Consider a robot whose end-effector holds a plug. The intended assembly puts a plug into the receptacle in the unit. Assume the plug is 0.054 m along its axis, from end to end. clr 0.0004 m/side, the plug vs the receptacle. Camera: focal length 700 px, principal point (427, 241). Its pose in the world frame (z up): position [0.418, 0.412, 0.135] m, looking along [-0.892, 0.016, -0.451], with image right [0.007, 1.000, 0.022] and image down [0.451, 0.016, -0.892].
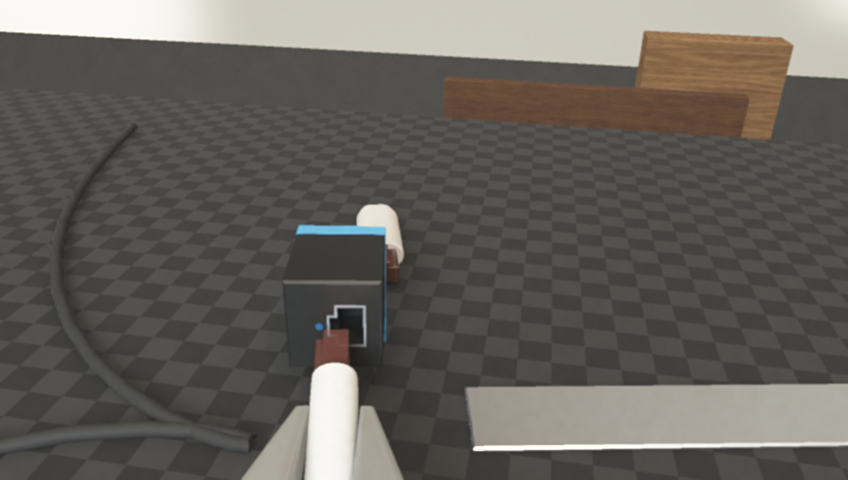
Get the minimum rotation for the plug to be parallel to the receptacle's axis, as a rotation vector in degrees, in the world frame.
[0, -9, -3]

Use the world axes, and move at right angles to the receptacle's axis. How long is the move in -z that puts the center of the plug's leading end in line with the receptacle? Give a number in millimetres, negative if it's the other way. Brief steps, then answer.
Move right ≈ 2.9 mm, along [-0.02, 0.99, -0.15]
Move away from the camera ≈ -3.8 mm, along [0.00, -0.15, -0.99]
z: 2.9 × -0.15 + -3.8 × -0.99 = 3.3 mm
Answer: -3.3

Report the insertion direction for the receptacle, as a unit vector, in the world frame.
[-1.00, -0.02, 0.00]

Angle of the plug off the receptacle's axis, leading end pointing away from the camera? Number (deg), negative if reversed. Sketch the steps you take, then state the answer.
If it were straight, the plug would be seen about 36° from end-on
It's seen about 44° from end-on
Its tail end leans 44 - 36 = 8° away from the camera, so its leading end points towards the camera
Answer: -8

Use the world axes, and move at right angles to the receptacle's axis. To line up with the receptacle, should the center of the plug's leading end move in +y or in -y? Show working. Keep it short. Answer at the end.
Move right ≈ 2.9 mm, along [-0.02, 0.99, -0.15]
Move away from the camera ≈ -3.8 mm, along [0.00, -0.15, -0.99]
y: 2.9 × 0.99 + -3.8 × -0.15 = 3.4 mm
Answer: +y

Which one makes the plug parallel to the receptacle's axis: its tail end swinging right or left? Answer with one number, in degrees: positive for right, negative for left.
-5

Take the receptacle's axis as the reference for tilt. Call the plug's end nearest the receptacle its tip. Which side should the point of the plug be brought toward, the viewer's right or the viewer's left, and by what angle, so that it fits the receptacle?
The viewer's right, 5°

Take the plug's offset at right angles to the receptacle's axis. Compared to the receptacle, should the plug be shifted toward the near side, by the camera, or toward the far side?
Toward the near side, 3.8 mm.

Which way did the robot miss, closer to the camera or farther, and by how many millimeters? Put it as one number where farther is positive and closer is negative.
+3.8 mm

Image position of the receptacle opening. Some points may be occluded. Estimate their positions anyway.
(350, 326)

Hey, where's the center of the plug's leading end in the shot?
(337, 344)

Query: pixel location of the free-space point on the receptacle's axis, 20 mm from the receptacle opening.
(344, 370)

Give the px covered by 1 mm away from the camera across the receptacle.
3.0

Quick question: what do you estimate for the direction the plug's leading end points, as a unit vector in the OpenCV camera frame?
[-0.08, -0.59, 0.81]

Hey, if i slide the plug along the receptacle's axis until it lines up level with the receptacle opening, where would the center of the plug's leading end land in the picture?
(338, 336)
